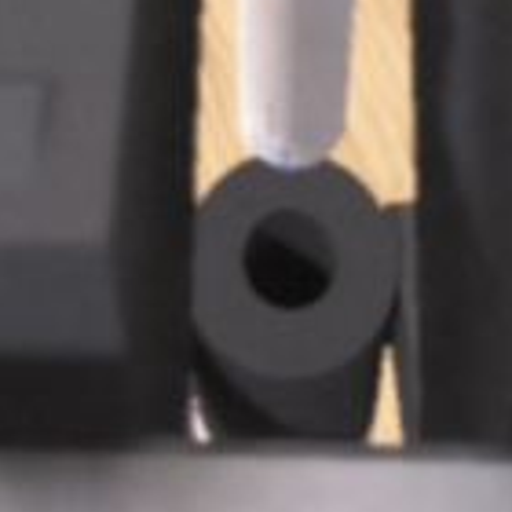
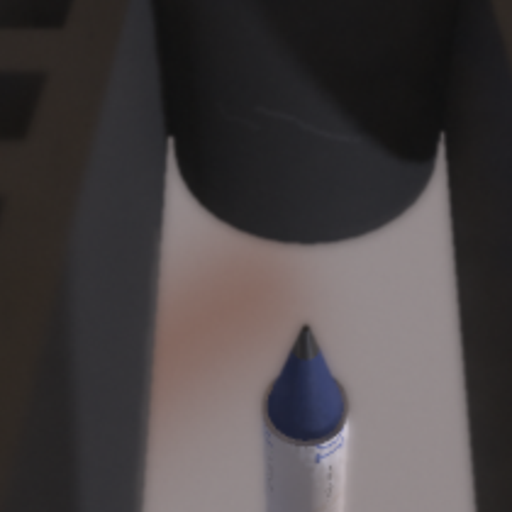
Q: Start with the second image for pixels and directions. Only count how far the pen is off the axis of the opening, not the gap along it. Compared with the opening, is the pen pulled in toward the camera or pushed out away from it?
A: Pulled in

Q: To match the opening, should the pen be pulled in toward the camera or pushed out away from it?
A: Pushed out

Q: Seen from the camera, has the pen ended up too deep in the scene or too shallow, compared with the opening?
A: Too shallow
